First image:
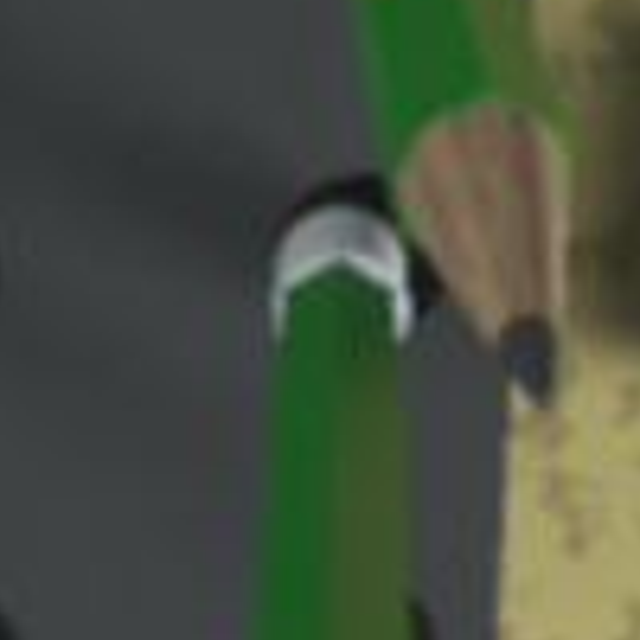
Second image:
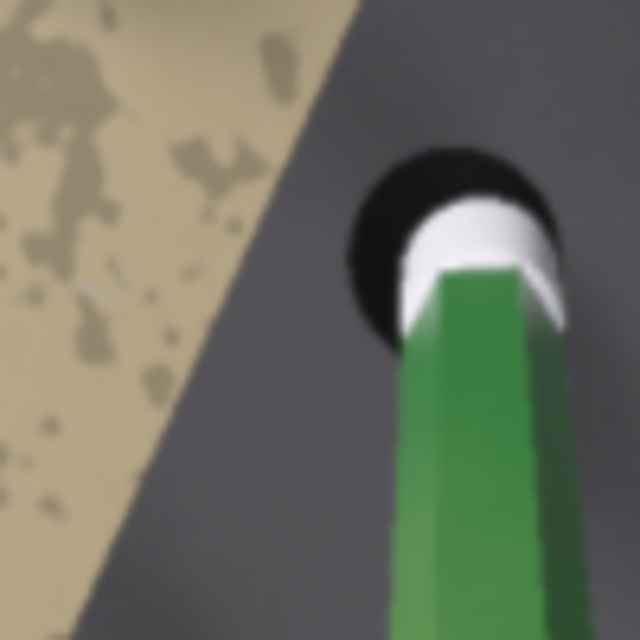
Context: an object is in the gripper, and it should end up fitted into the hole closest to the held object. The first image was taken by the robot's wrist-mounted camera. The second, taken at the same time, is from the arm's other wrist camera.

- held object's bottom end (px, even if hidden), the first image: (341, 267)
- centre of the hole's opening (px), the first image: (363, 259)
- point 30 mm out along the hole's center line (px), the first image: (397, 447)
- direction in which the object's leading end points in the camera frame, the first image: [0.01, -0.53, 0.85]
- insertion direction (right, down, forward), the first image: [-0.07, -0.64, 0.76]
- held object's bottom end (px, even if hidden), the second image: (481, 274)
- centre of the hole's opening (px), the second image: (454, 260)
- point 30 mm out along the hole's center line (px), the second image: (450, 321)
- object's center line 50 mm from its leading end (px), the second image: (489, 552)
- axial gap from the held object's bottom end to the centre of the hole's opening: 1 mm
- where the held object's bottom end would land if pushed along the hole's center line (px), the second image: (481, 272)
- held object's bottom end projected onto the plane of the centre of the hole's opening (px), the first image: (340, 261)
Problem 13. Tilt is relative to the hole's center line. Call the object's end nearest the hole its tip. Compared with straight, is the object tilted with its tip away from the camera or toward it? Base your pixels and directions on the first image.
It's tilted with its tip away from the camera.
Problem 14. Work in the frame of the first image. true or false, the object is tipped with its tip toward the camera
false
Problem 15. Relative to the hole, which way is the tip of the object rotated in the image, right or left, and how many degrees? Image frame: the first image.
Right, 3 degrees
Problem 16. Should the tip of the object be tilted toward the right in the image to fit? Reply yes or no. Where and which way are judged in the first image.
no
